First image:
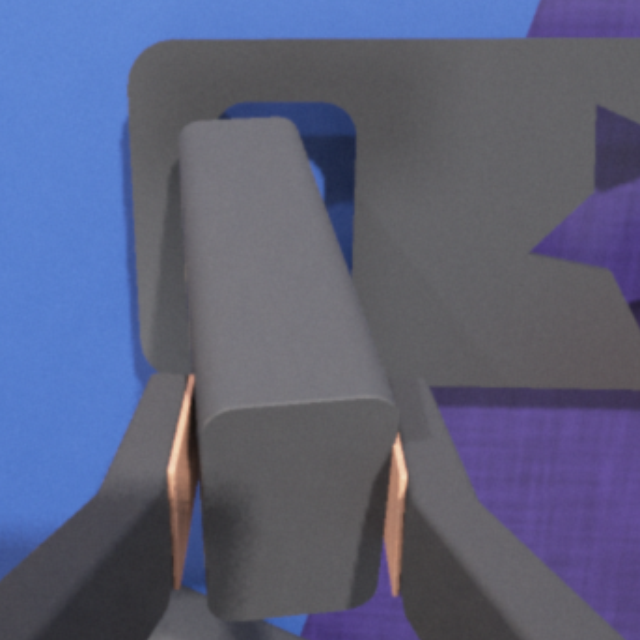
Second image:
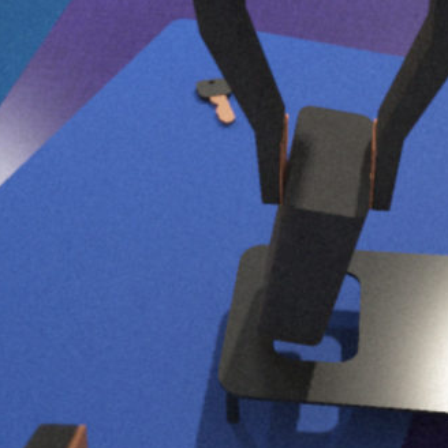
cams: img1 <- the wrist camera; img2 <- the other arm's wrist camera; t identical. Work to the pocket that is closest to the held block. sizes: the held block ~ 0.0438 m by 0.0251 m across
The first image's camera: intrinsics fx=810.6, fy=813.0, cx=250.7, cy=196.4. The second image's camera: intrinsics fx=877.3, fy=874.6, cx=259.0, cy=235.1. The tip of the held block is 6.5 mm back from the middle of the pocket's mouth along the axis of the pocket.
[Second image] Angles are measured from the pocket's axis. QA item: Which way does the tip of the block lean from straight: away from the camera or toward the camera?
The tip leans 14° away from the camera.
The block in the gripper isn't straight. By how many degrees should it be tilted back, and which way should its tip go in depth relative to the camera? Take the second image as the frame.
14°, tip toward the camera
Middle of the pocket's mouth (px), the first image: (284, 211)
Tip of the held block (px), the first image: (239, 209)
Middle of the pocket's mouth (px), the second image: (318, 312)
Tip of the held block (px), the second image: (294, 293)
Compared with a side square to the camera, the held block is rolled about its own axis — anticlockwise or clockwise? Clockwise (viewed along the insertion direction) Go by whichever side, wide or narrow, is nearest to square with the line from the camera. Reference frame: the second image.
Anticlockwise
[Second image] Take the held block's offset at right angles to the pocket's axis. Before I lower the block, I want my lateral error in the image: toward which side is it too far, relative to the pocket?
The left.
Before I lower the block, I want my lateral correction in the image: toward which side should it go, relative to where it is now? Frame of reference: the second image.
The right.
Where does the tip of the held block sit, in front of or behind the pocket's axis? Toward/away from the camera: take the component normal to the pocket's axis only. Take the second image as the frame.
Behind
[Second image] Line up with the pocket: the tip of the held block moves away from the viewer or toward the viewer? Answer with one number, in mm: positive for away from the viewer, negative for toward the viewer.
-3.1
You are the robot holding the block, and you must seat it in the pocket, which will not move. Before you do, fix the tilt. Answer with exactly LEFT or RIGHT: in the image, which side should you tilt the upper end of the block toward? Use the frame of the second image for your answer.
LEFT
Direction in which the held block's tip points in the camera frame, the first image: [-0.11, -0.51, 0.85]
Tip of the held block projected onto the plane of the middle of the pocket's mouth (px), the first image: (240, 200)
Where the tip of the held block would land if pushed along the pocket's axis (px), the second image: (294, 305)
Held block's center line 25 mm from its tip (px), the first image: (251, 278)
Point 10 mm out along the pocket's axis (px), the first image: (283, 227)
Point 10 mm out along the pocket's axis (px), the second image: (319, 293)
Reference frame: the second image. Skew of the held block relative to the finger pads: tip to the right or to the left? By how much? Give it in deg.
Left, 9°
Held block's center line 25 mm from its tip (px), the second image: (304, 257)
